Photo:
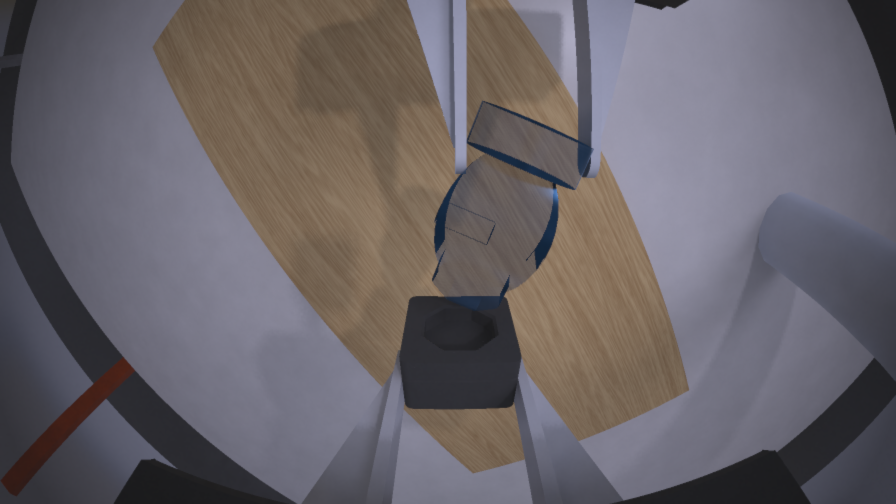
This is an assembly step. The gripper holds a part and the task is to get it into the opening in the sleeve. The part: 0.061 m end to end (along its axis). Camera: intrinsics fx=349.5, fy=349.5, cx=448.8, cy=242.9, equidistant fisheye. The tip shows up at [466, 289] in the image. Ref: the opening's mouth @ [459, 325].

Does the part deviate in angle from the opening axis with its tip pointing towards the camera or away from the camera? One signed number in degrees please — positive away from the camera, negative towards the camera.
-2
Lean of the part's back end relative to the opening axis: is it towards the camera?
no
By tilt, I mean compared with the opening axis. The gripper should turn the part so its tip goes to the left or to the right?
So the tip goes to the right.
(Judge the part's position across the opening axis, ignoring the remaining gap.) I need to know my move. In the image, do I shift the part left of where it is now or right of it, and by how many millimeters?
Left of it, 2.0 mm
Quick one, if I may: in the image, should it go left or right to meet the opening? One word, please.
left
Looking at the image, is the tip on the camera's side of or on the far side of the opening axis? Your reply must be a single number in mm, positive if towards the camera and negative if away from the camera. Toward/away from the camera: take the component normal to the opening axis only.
-5.1
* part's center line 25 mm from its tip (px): [494, 226]
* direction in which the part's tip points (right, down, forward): [-0.35, 0.86, 0.37]
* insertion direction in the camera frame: [0.00, 0.91, 0.41]
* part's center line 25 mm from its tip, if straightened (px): [467, 222]
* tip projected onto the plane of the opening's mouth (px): [465, 317]
